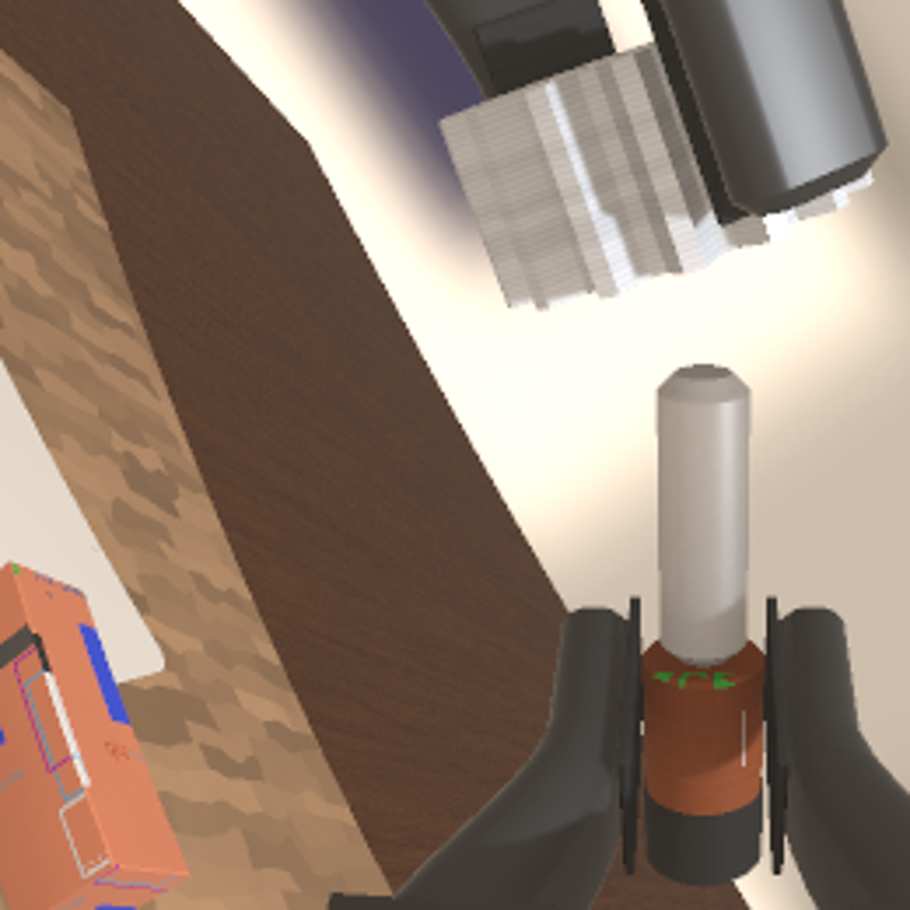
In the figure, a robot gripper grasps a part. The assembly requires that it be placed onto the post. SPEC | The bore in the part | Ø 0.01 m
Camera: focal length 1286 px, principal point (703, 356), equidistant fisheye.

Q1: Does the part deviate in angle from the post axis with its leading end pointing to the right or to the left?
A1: right

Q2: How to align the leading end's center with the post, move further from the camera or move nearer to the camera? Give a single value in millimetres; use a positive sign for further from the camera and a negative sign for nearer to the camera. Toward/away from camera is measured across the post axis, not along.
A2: -6.4

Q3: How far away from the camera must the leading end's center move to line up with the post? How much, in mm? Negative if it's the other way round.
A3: -6.4
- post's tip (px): (703, 372)
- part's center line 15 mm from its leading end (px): (639, 95)
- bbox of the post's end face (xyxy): [675, 364, 731, 379]
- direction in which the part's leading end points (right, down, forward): [0.32, 0.91, 0.26]
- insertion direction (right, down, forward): [0.00, 0.96, 0.27]
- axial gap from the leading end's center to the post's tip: 12.6 mm
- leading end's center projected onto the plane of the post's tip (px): (688, 354)
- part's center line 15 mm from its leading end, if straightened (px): (687, 87)
